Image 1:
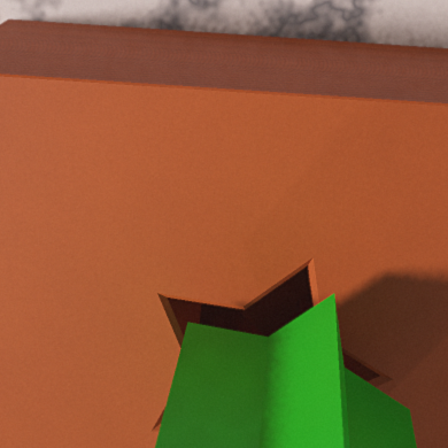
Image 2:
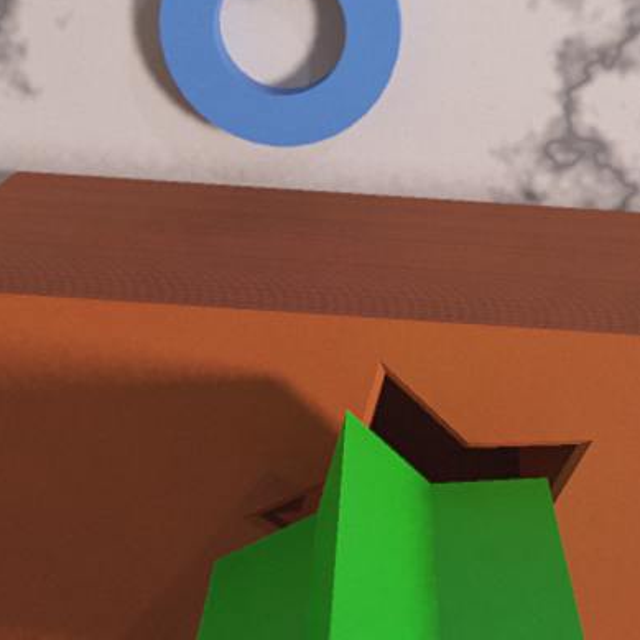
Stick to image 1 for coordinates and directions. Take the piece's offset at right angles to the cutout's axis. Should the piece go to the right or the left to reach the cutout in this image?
The left
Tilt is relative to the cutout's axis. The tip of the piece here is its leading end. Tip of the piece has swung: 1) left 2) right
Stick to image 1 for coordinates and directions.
2
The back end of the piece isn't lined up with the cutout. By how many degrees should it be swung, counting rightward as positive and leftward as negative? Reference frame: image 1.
+3°
